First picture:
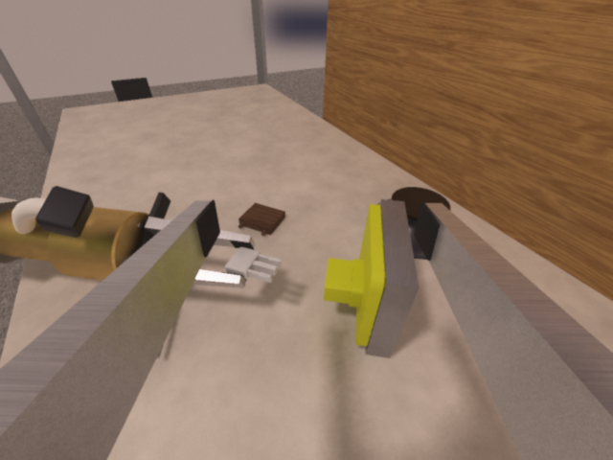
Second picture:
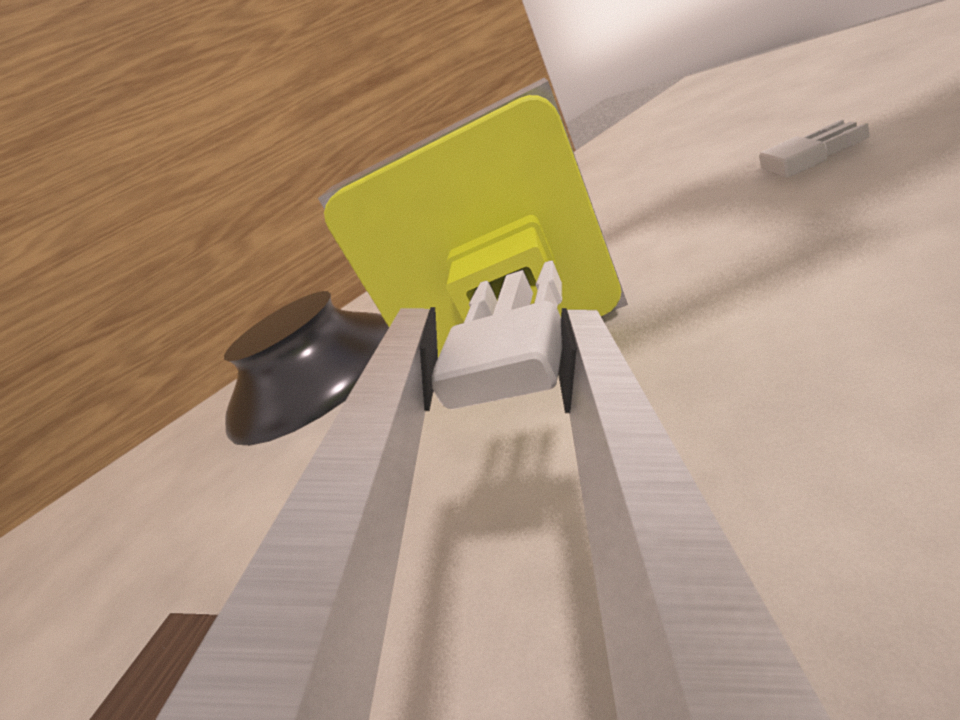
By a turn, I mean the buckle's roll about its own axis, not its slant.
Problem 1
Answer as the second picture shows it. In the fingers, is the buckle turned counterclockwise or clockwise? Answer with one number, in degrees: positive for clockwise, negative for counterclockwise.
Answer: -25
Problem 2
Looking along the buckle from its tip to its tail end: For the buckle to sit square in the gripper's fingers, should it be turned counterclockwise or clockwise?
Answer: Counterclockwise
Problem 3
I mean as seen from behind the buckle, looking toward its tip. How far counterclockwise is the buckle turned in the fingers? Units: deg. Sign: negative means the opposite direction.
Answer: 25
